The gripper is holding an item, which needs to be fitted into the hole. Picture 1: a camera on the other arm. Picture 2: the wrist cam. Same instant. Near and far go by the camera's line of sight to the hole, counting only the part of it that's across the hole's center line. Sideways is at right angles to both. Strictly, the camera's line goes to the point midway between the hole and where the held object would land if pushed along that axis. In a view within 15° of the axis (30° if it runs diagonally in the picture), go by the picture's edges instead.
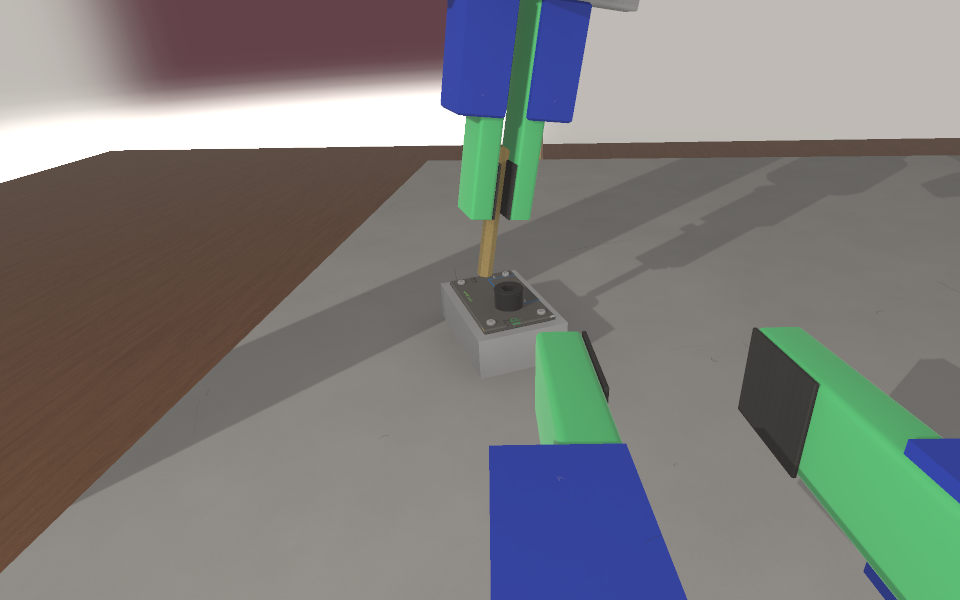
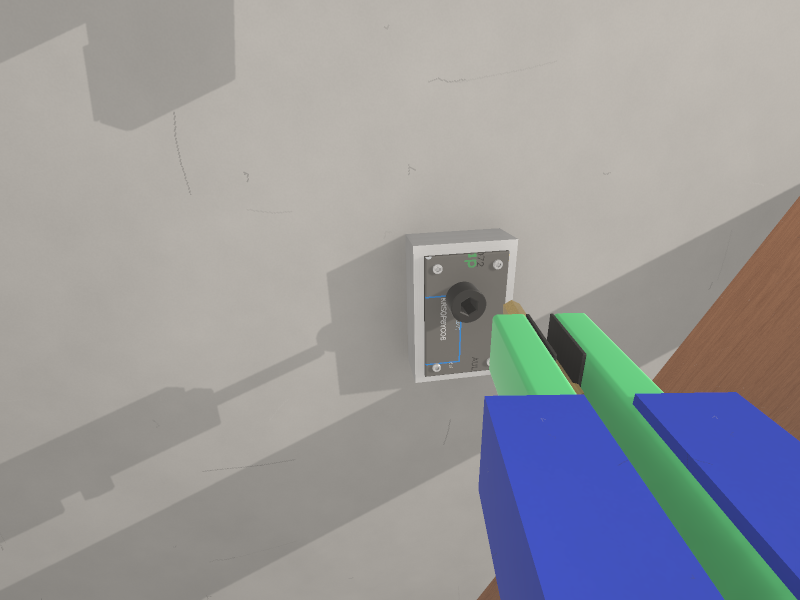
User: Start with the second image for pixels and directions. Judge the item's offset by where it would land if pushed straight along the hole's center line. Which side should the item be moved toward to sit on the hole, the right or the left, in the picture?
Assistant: left
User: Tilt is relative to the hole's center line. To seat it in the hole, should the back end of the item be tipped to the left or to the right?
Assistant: right
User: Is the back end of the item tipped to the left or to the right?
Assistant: left
